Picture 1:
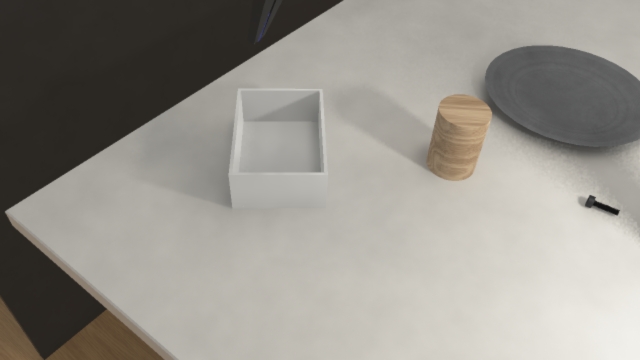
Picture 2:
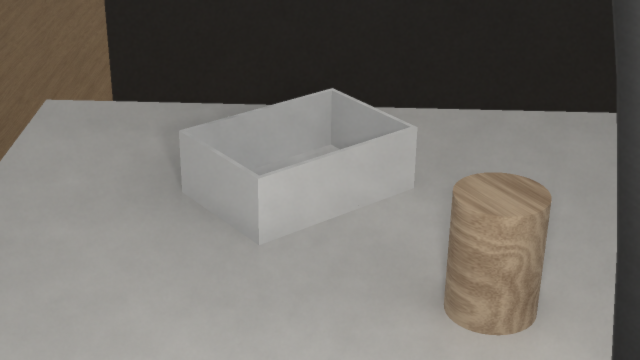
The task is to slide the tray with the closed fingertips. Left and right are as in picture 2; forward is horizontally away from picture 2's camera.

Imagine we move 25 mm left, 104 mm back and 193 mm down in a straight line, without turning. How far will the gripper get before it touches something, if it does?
All the way
